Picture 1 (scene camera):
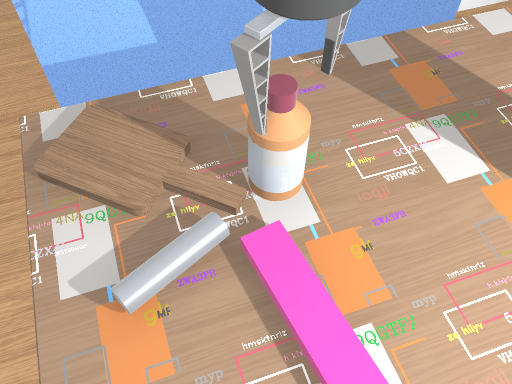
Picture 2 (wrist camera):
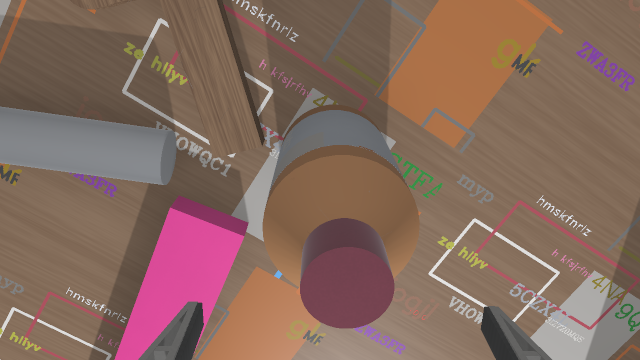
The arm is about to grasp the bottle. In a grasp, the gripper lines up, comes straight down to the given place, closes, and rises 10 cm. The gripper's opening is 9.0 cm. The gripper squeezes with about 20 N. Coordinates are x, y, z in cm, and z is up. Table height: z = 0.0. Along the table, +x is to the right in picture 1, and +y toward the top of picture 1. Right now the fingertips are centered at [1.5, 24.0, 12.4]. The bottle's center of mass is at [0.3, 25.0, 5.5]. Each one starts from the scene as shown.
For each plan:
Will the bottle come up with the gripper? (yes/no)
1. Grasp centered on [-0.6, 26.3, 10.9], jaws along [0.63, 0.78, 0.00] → no
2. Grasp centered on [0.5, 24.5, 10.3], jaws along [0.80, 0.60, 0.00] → yes
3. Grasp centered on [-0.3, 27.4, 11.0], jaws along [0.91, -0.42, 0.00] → no
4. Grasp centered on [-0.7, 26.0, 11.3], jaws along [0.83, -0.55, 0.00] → yes
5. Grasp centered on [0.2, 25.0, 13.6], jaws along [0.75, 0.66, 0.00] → no
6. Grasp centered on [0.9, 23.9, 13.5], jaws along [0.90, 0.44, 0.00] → no
